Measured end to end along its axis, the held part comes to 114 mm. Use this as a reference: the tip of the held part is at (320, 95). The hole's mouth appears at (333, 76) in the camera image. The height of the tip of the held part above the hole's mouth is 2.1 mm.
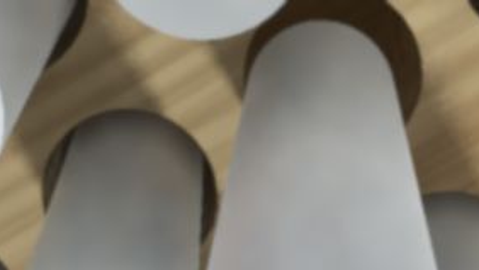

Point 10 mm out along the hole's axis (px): (338, 94)
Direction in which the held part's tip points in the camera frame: [0.00, -0.40, 0.92]
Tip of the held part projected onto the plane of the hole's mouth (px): (319, 91)

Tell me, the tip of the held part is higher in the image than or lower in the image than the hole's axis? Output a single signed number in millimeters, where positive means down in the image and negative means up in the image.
1.7

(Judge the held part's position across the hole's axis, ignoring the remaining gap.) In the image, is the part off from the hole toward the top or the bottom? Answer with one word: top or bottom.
bottom

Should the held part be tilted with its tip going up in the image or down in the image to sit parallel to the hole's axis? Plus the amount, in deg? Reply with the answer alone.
Up, 1°

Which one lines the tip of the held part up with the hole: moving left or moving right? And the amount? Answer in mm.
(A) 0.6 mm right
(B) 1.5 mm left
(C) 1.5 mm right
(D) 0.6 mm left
C

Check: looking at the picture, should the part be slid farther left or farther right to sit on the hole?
Farther right

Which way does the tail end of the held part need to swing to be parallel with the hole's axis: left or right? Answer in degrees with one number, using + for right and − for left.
3
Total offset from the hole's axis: 2.3 mm
